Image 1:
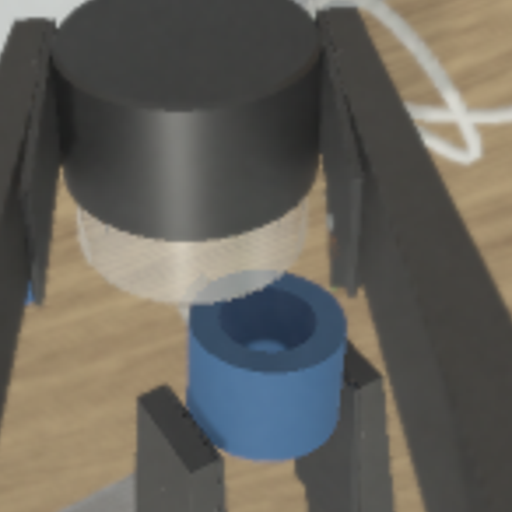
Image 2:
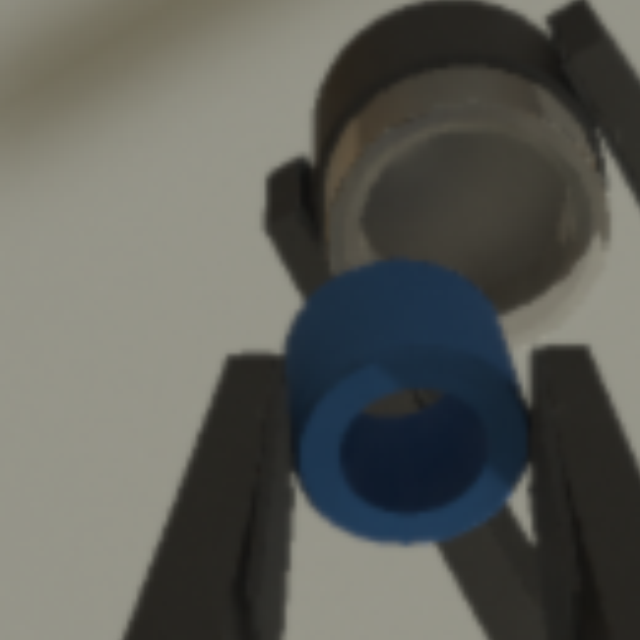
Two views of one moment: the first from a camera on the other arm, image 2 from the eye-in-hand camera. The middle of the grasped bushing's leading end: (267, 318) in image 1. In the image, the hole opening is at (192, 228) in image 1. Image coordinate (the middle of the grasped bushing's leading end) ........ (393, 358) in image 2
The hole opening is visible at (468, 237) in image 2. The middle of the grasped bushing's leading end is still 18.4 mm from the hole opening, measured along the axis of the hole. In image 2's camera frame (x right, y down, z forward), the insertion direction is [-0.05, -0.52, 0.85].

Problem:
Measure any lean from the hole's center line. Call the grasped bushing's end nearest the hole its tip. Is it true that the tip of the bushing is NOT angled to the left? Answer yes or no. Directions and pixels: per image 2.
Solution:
no
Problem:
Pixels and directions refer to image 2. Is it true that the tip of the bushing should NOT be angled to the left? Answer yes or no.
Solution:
yes
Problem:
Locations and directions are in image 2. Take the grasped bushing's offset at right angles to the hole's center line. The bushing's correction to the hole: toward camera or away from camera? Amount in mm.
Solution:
Toward camera, 4.4 mm.
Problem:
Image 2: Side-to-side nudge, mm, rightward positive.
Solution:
10.5 mm
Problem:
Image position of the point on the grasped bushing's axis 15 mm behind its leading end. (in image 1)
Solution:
(263, 390)
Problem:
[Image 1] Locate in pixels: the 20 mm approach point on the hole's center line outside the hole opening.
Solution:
(195, 328)
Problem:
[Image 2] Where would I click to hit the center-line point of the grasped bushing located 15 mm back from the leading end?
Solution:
(409, 432)
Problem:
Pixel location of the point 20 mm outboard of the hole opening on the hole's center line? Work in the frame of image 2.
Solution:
(484, 318)
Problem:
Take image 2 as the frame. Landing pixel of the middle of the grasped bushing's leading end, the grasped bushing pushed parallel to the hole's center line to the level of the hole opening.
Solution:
(386, 281)
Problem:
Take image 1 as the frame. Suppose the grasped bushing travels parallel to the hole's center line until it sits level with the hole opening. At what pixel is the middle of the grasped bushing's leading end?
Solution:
(267, 226)
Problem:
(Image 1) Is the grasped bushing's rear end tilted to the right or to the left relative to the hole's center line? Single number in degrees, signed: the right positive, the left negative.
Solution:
-3
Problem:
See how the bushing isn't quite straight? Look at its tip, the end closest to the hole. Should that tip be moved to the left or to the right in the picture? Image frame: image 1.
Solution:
Left
